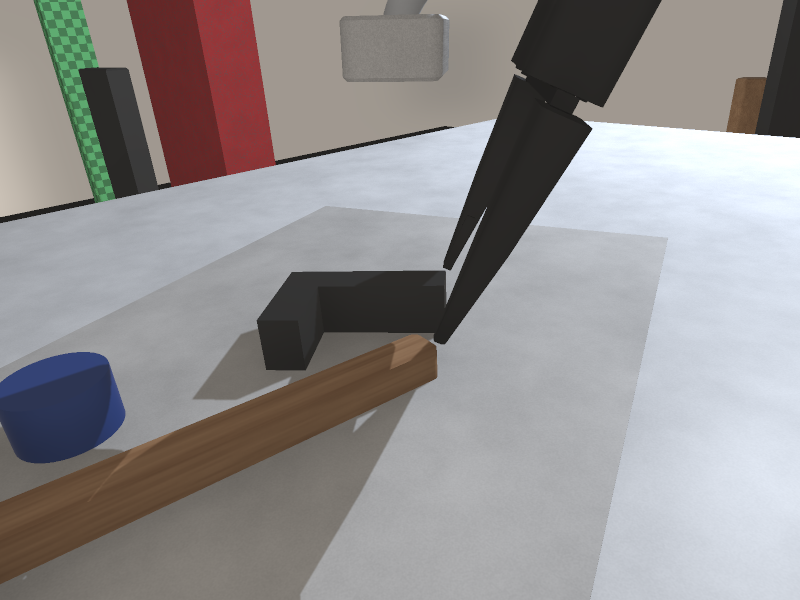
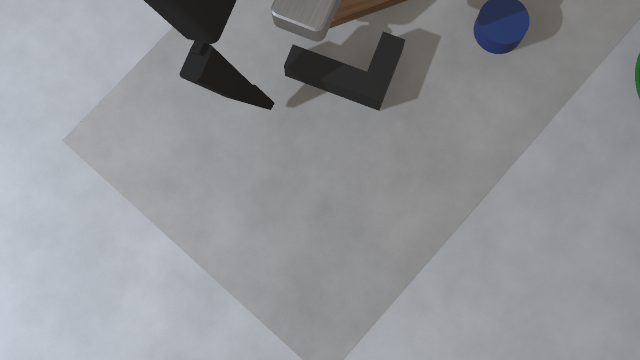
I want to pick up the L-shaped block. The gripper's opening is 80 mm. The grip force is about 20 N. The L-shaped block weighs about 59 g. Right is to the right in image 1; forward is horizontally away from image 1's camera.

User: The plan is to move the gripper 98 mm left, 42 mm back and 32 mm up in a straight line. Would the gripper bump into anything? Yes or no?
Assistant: No
